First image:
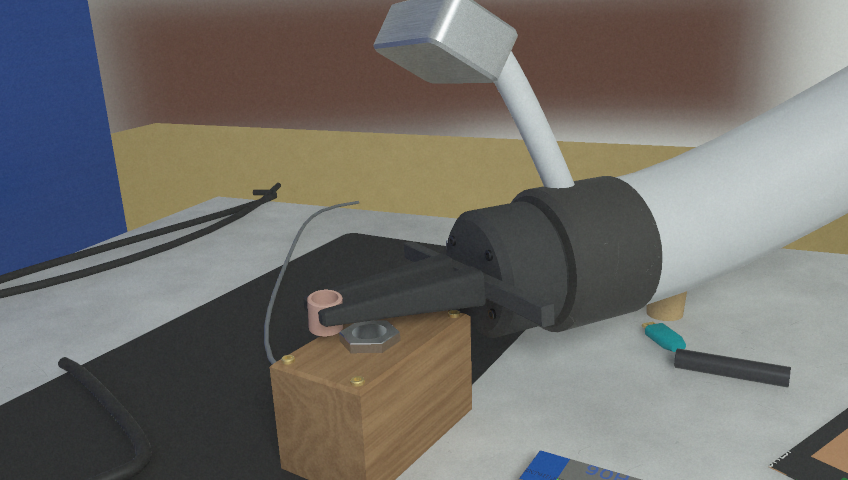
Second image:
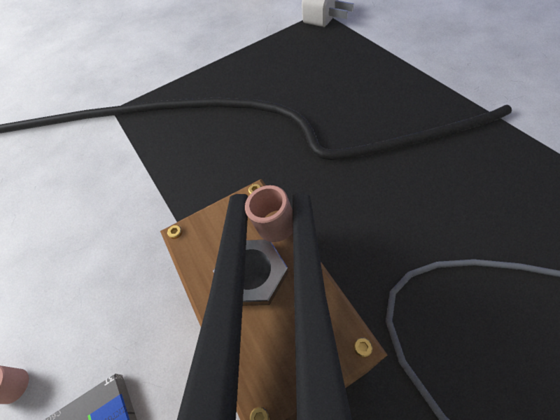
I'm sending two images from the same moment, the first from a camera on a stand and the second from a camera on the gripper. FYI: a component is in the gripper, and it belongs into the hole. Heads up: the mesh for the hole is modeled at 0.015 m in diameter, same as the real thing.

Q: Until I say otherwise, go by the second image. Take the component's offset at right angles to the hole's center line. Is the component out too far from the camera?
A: Yes
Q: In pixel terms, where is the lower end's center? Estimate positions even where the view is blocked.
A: (276, 224)
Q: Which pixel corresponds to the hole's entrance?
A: (249, 268)
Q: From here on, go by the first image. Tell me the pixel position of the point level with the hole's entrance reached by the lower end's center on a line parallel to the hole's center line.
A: (326, 331)
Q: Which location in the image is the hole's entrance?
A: (369, 331)
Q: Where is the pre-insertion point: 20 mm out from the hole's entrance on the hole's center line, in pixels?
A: (366, 288)
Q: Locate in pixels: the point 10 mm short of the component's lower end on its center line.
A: (325, 307)
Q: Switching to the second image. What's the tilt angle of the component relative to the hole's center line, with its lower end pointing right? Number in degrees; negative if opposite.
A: 8
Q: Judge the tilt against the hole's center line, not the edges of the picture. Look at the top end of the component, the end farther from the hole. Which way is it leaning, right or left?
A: Left
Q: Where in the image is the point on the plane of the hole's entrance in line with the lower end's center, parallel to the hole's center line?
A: (277, 226)
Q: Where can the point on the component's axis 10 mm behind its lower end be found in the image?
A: (269, 209)
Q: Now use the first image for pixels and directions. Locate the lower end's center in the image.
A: (325, 326)
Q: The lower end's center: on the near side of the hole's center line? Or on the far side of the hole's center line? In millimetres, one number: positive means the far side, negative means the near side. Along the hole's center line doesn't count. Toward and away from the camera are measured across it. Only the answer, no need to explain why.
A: 3.7
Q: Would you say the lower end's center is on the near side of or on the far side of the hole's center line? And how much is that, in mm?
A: 3.7 mm to the far side
